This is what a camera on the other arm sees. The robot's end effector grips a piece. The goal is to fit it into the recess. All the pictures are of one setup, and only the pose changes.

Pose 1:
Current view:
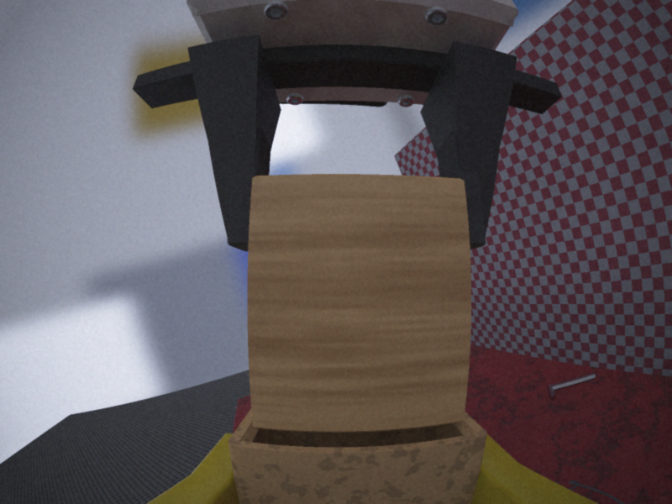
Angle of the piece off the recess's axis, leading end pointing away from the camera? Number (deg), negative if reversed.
0

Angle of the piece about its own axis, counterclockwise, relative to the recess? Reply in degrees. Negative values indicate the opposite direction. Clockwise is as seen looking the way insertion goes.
0

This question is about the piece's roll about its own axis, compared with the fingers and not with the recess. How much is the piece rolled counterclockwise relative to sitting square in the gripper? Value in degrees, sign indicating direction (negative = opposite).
0

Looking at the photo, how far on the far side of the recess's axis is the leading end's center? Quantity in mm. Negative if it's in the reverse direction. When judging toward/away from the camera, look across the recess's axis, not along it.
0

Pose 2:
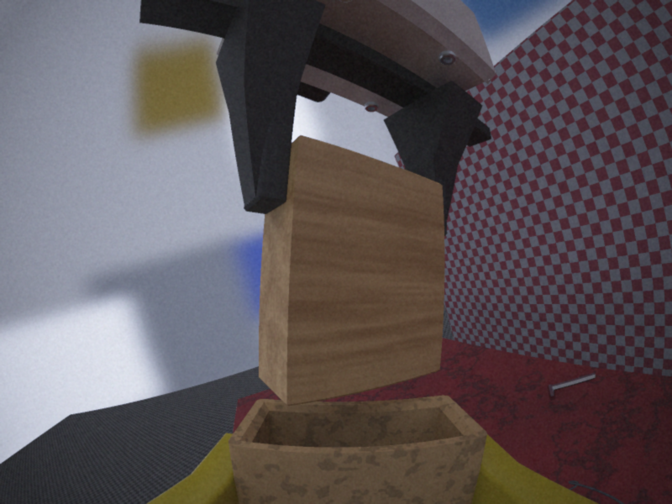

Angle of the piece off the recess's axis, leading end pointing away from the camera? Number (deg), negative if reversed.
0

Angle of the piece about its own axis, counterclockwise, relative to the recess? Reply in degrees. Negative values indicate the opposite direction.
32

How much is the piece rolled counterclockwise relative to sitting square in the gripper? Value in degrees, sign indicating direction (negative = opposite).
0

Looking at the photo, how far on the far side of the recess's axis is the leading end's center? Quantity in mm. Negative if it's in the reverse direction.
6

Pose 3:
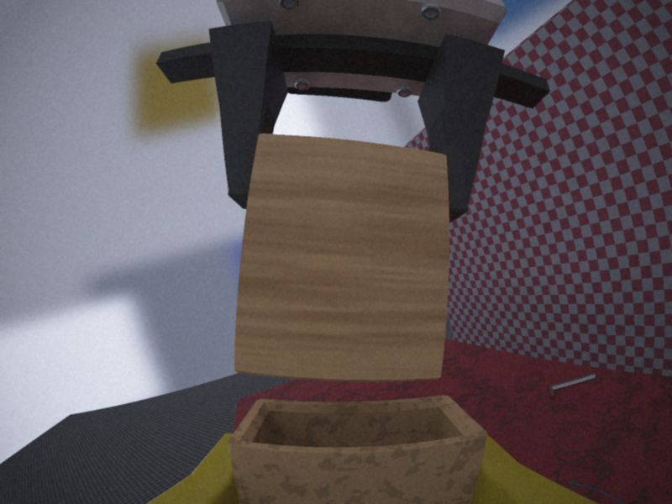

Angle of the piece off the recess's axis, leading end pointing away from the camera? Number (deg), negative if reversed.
-1

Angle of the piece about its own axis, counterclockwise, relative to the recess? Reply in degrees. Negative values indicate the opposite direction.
5

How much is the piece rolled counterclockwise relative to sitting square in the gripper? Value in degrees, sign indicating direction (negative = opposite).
5

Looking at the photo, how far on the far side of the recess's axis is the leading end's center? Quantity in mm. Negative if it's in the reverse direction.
3

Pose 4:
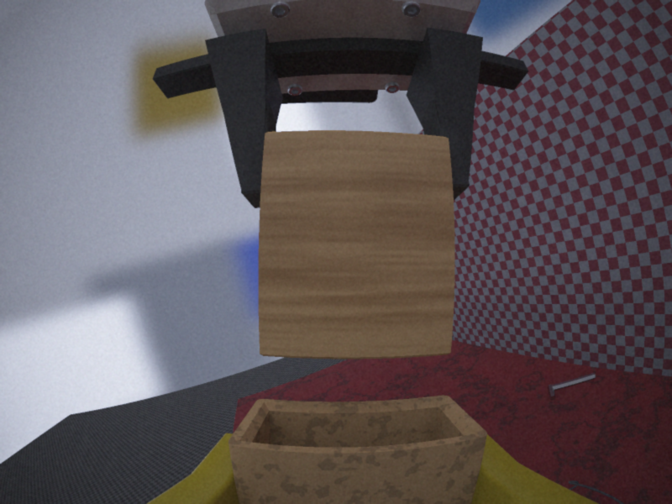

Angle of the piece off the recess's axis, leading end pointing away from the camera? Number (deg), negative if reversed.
4

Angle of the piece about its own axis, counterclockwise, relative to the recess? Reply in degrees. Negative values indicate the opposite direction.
0

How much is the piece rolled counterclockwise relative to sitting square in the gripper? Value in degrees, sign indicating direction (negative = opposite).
0

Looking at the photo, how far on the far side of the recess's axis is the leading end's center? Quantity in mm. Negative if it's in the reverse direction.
9

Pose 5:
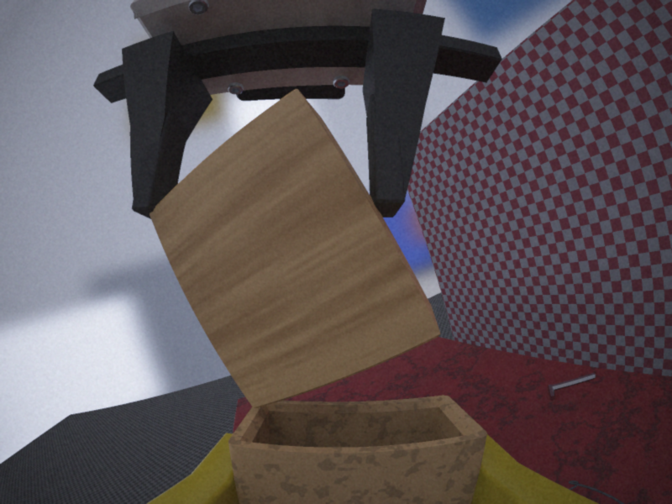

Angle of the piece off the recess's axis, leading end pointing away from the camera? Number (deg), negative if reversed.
7

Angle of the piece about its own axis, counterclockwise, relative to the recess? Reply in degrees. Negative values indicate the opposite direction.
-16

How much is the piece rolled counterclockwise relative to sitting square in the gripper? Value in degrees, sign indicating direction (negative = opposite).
-15

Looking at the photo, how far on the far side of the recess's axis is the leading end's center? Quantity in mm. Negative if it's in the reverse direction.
0

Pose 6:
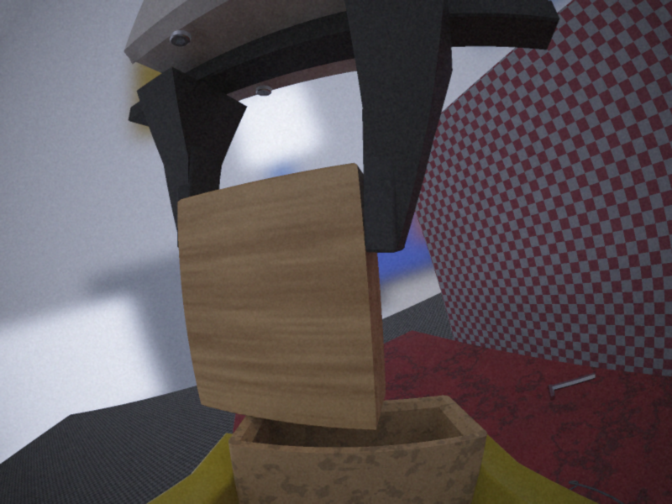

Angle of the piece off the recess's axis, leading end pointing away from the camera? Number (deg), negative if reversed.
5

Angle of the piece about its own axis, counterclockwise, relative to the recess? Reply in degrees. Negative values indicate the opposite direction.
-16

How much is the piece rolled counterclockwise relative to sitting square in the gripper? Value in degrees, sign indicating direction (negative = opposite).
6

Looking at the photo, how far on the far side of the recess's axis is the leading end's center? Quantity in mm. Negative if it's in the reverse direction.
5

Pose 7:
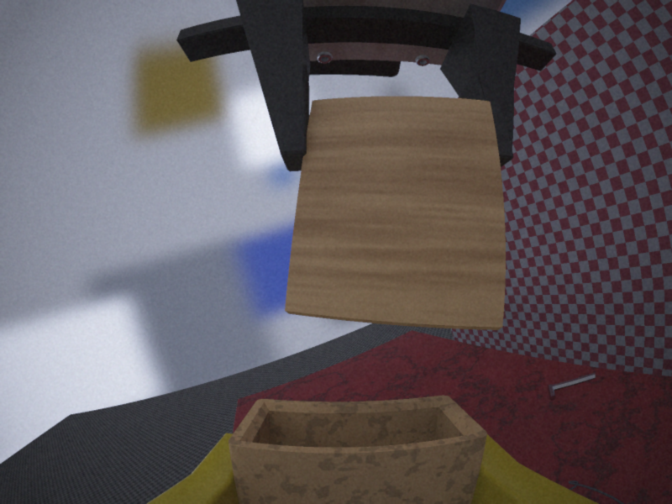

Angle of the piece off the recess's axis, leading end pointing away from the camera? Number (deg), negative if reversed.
-3

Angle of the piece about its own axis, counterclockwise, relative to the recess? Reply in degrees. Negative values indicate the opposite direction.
-13

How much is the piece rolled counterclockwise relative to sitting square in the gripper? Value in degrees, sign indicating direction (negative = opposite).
-13

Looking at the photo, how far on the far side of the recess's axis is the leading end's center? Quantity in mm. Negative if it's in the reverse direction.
1

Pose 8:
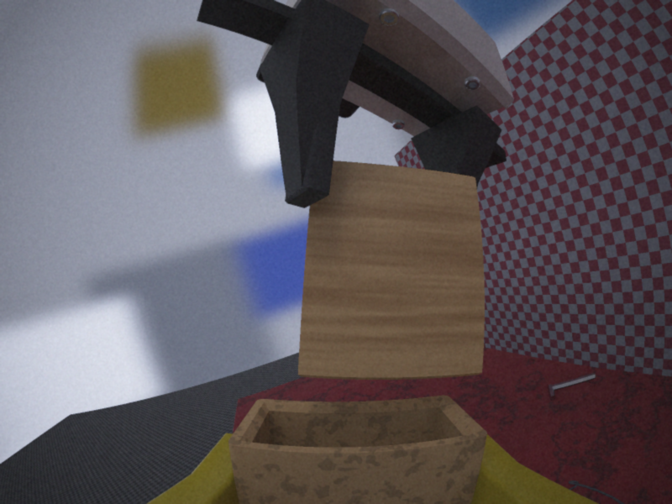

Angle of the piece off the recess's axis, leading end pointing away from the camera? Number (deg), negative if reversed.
-7

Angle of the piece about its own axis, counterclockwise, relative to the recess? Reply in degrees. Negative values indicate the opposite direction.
2

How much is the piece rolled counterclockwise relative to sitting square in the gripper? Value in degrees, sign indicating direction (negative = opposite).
-30

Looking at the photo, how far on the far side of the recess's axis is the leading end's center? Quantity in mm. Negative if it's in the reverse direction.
8
